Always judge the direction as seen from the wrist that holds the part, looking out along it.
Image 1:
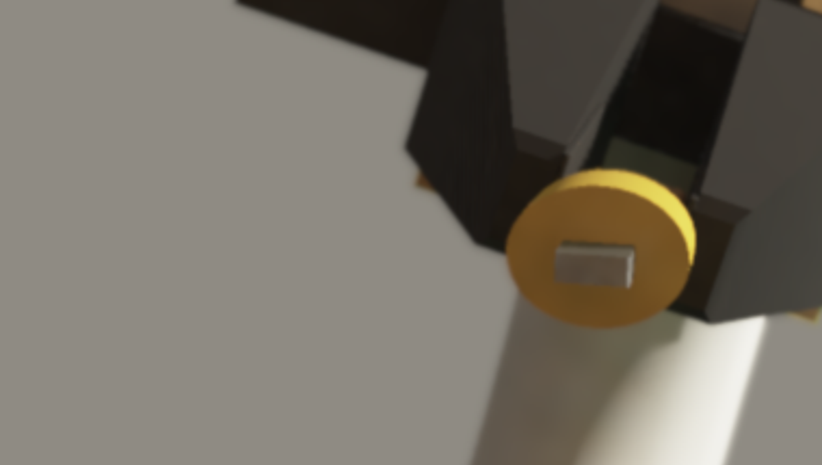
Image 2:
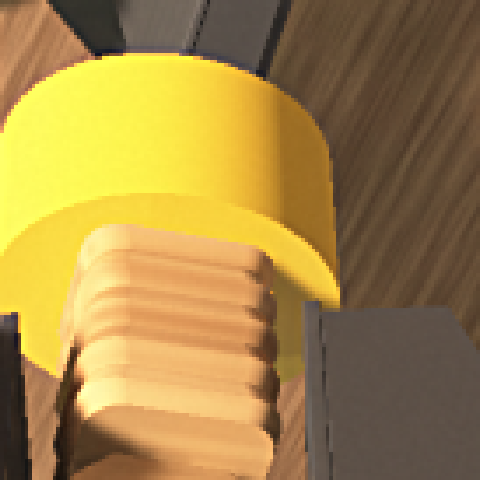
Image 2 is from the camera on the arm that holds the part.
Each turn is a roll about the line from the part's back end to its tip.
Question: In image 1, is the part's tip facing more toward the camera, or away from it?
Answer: toward
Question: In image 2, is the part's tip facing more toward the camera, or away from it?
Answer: away
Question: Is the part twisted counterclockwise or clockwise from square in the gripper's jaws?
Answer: clockwise
